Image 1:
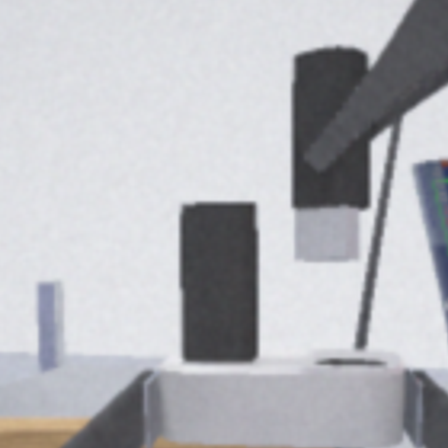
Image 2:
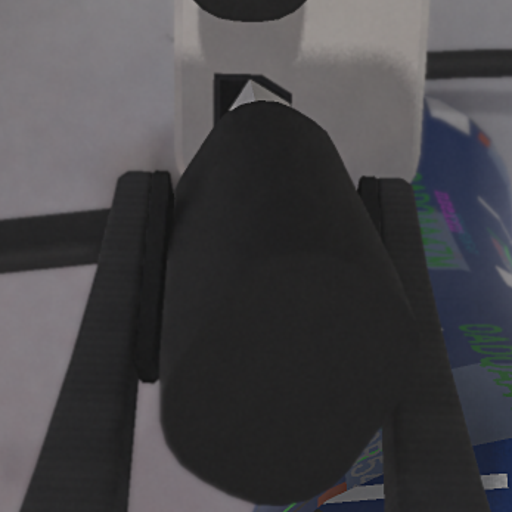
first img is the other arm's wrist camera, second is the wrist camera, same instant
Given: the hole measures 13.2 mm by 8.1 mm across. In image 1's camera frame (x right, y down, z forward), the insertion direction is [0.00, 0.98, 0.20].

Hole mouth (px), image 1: [351, 362]
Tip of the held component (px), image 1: [331, 260]
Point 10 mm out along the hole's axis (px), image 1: [351, 314]
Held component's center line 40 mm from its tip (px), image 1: [330, 73]
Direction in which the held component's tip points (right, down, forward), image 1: [0.00, 0.99, 0.12]
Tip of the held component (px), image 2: [248, 150]
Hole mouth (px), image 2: [251, 131]
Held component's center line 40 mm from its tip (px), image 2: [283, 349]
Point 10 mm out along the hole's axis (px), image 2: [249, 156]
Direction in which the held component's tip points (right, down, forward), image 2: [-0.05, -0.21, 0.98]
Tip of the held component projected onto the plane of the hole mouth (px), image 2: [252, 98]
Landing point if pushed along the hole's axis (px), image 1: [330, 362]

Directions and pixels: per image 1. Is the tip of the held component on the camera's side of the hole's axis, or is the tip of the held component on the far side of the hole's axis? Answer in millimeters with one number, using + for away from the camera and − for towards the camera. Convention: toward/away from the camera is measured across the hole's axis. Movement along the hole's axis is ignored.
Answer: 0

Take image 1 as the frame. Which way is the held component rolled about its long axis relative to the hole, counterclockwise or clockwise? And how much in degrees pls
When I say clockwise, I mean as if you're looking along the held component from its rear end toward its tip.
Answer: Clockwise, 31.6 deg

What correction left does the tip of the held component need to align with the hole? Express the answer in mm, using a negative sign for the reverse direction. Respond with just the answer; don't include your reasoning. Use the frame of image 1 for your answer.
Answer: -4

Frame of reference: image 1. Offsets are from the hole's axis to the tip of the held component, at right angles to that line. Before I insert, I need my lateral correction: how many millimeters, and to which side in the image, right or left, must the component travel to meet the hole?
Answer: 4 mm, right

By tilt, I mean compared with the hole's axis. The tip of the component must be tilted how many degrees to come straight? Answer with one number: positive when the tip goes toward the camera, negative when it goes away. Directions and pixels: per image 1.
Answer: -4.6°

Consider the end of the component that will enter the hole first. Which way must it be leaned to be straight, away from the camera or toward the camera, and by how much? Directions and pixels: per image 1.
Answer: Away from the camera, 4.6°

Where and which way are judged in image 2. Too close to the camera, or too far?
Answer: Too close.

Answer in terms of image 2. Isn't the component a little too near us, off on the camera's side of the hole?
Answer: Yes
